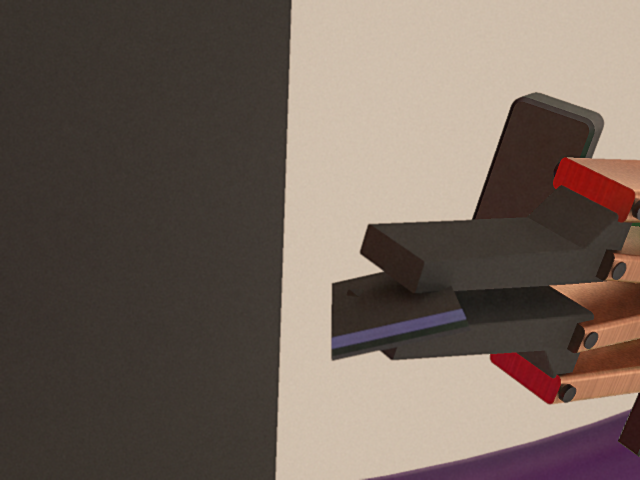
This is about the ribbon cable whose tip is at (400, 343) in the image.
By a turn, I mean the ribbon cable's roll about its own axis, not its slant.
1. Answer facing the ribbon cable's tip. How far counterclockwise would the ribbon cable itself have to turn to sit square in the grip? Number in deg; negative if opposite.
-29
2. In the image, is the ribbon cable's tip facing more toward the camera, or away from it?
Toward
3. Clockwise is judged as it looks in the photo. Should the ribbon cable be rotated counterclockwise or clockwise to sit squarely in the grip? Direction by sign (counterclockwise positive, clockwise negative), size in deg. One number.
-29
